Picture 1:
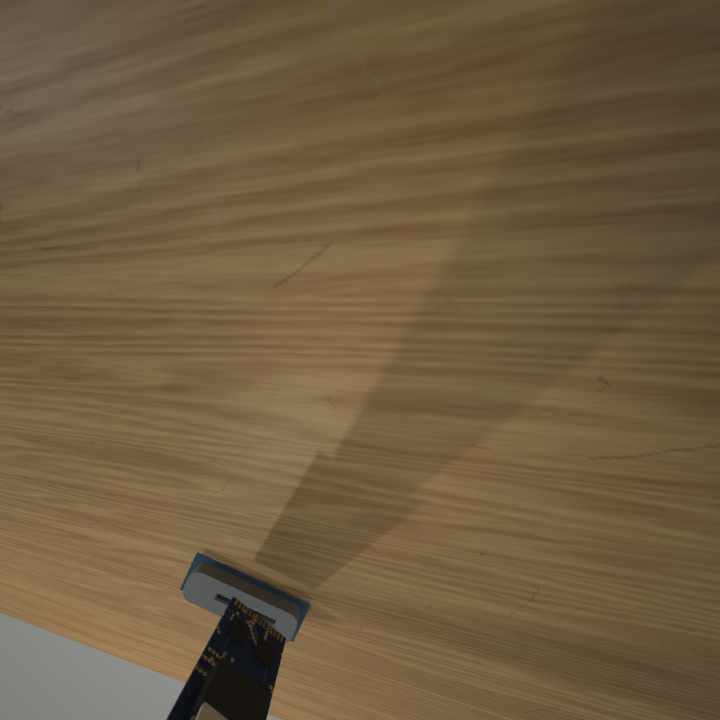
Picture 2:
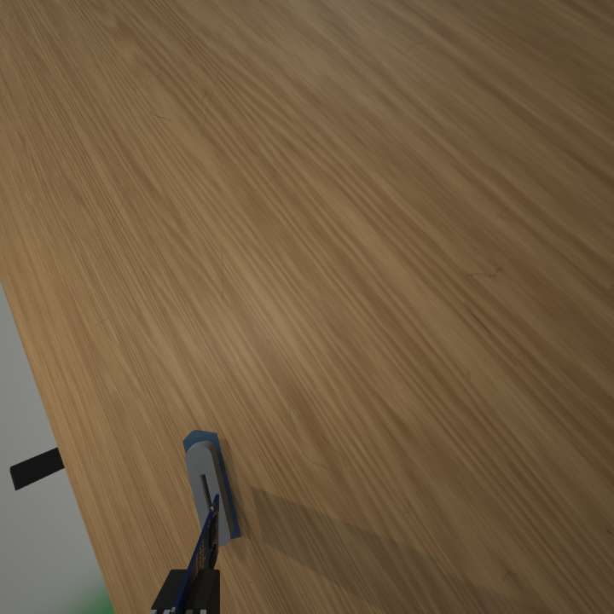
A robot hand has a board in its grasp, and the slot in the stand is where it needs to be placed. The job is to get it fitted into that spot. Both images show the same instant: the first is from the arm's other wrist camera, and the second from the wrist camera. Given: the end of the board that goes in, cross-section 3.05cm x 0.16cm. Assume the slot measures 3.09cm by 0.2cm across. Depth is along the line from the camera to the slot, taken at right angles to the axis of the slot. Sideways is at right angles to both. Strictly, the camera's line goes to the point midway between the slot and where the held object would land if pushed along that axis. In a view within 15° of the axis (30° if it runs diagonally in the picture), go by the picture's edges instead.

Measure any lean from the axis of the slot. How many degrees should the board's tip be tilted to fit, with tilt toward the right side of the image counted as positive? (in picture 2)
3.5°
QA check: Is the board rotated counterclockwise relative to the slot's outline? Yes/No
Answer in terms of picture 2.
No
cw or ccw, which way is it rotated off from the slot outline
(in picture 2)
cw
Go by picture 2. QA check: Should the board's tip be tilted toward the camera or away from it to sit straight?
The tip should be tilted 2.5° toward the camera.
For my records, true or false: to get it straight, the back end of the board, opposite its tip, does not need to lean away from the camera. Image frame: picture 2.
False
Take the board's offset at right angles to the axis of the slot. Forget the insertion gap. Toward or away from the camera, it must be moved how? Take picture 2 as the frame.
Toward the camera
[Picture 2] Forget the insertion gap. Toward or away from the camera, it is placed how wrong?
Too far away from the camera
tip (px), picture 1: [258, 618]
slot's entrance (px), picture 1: [245, 609]
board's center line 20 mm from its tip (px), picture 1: [244, 655]
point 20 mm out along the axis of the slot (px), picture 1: [228, 647]
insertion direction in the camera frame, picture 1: [0.00, 0.00, 1.00]
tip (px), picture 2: [217, 522]
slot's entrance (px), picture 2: [209, 502]
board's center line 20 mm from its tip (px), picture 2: [206, 555]
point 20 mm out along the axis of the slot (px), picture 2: [194, 531]
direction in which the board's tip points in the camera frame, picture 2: [-0.07, 0.01, 1.00]
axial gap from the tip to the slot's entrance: 7.6 mm
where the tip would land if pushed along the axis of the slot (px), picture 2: [221, 512]
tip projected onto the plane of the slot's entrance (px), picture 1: [263, 605]
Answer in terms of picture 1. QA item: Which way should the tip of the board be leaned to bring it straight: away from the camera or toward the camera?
The tip should be leaned 4.3° toward the camera.
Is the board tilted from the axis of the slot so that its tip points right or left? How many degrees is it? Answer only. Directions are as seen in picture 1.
left, 0.3°
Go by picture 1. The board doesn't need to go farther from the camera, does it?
Yes, it does.
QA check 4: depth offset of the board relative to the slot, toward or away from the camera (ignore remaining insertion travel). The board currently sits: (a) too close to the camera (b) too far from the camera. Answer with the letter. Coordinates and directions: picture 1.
a
